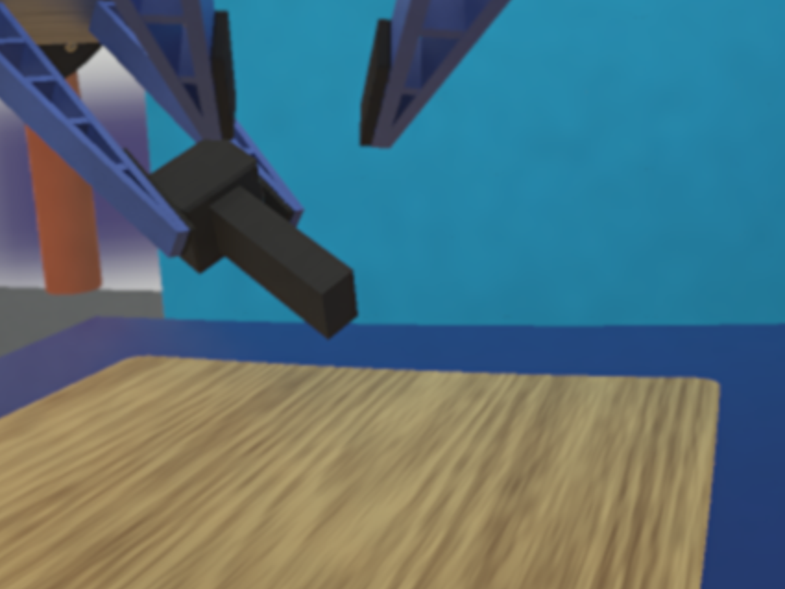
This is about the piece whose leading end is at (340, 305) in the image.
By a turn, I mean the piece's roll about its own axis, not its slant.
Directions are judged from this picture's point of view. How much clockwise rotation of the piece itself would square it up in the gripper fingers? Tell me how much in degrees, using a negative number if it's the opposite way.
27.8
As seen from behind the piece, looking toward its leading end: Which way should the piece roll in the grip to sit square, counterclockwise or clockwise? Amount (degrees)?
counterclockwise, 27.8°
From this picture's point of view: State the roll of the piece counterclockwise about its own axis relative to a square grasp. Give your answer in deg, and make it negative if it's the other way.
27.8
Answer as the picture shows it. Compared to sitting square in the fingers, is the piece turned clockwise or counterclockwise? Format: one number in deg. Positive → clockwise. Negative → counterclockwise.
-27.8
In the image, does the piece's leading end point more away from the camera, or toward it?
toward
